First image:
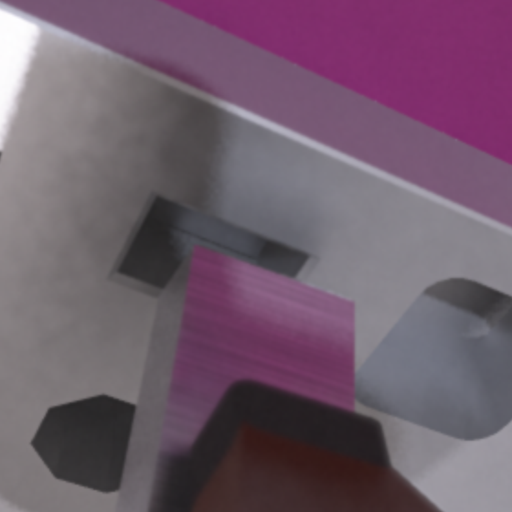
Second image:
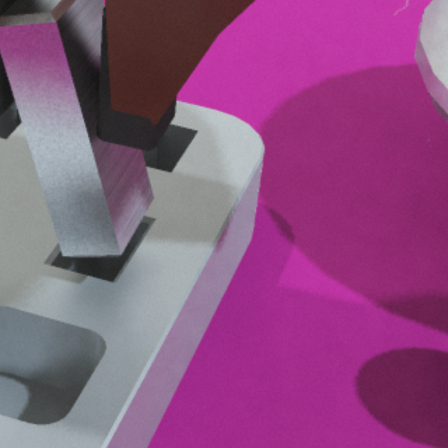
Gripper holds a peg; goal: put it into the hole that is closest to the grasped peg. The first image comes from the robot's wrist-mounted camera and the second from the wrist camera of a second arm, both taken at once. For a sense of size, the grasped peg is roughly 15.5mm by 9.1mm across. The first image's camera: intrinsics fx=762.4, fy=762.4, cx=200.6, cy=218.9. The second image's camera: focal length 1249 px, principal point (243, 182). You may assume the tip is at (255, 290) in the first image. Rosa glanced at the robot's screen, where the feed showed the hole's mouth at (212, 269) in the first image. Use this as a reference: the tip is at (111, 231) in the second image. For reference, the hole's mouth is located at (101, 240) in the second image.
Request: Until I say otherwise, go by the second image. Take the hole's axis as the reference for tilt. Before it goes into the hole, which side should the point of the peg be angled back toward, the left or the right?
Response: It should be angled back toward the left.

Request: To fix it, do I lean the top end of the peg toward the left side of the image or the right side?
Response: Right side

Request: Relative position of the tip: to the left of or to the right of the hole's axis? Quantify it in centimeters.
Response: 0.1 cm right

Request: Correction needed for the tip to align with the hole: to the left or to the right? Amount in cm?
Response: 0.1 cm left

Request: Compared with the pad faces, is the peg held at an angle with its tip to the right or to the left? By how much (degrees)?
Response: 17° right

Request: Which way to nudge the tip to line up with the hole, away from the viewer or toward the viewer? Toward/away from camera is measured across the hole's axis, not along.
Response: away

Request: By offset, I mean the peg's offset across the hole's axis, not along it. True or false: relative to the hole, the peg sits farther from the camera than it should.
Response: False

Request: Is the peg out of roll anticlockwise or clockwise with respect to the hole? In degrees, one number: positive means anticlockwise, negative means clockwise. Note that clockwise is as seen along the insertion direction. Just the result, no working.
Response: 2

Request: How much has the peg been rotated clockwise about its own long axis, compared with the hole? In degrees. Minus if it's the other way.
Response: -2

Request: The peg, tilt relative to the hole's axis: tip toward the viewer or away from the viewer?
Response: toward
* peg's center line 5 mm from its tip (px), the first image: (250, 337)
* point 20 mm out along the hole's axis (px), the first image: (213, 430)
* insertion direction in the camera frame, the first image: [0.01, -0.55, 0.83]
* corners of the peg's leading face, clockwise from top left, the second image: (104, 208), (147, 207), (118, 256), (73, 257)
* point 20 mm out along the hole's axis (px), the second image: (108, 128)
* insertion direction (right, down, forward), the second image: [-0.11, 0.83, 0.55]
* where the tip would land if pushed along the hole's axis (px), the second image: (109, 255)
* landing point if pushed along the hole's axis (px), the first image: (252, 261)

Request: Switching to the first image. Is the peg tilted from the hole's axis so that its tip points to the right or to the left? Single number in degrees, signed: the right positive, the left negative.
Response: 8
